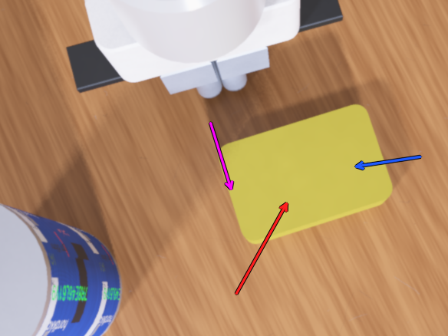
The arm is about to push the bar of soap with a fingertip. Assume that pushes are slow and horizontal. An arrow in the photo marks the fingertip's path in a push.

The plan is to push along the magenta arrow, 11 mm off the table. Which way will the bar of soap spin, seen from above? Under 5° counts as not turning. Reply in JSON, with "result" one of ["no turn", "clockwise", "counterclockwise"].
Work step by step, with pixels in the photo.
The push goes from (210, 123) to (230, 188).
In the photo, it goes mostly down.
The center of mass is at (304, 175).
The push's line passes left of the center of mass.
Pushing down, left of the center of mass, turns it counterclockwise.
Answer: {"result": "counterclockwise"}
